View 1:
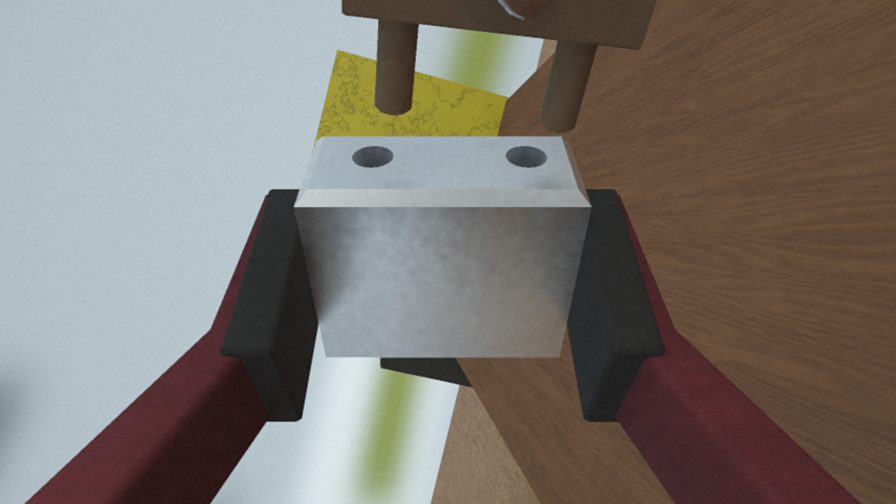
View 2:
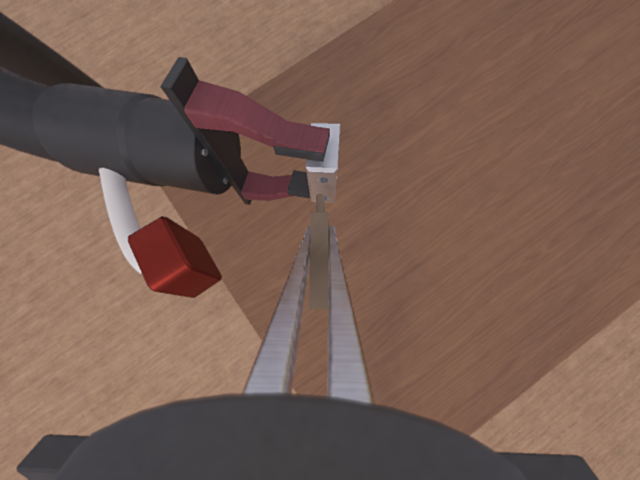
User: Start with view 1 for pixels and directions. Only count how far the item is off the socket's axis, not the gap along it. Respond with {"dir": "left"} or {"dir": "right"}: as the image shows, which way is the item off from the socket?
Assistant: {"dir": "right"}

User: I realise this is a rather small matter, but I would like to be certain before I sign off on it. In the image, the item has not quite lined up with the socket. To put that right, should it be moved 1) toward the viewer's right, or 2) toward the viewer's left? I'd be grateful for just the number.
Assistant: 2

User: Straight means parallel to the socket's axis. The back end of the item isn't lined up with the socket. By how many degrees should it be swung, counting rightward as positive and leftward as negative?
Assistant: -6°

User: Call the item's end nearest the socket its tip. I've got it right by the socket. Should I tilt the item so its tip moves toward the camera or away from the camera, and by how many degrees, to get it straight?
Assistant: Tip away from the camera, 4°

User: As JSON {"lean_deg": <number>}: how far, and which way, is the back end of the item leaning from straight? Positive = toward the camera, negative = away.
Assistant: {"lean_deg": -4}

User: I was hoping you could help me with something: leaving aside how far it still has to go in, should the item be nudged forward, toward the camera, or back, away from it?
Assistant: back

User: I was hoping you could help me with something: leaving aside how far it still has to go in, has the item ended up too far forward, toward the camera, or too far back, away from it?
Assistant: forward

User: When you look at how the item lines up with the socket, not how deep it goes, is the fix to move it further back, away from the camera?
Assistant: Yes
